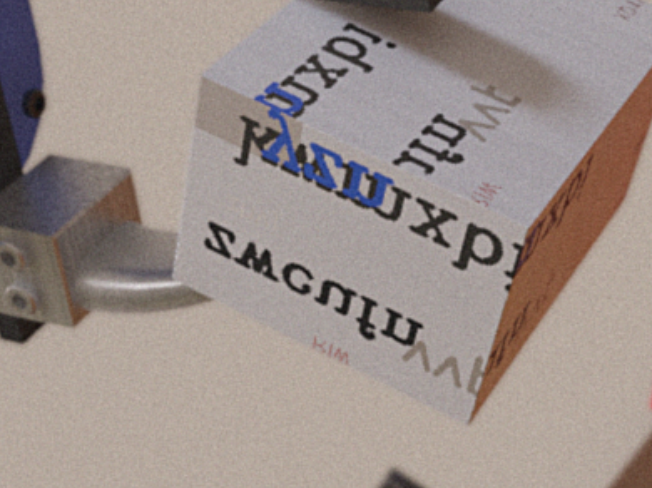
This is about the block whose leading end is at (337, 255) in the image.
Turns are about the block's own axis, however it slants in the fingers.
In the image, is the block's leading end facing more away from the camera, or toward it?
toward

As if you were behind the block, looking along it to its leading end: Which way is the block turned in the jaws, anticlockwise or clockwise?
anticlockwise

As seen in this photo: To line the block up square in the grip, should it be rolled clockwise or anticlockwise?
anticlockwise

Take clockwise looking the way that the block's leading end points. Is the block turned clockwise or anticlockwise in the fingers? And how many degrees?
18 degrees anticlockwise
